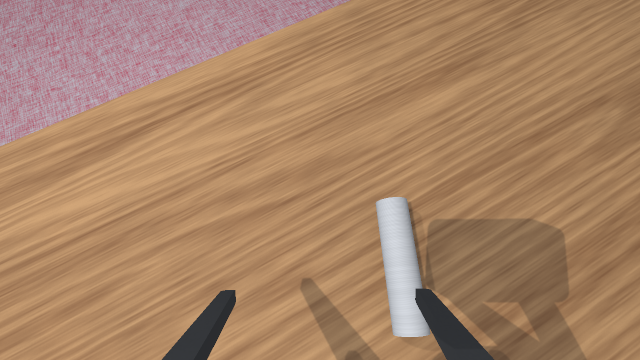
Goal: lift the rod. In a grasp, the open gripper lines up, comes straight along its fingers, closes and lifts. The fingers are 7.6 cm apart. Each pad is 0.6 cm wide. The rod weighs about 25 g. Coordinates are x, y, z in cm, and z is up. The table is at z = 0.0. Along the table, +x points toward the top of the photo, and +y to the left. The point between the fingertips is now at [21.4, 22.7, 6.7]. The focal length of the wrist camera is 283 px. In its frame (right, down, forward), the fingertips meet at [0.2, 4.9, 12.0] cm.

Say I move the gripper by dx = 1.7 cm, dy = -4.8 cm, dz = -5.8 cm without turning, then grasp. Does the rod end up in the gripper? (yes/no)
yes

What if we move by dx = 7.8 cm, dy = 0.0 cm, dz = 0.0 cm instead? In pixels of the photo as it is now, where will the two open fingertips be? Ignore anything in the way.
[251, 134] and [397, 132]

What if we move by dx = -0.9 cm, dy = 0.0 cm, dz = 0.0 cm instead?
[233, 320] and [418, 318]
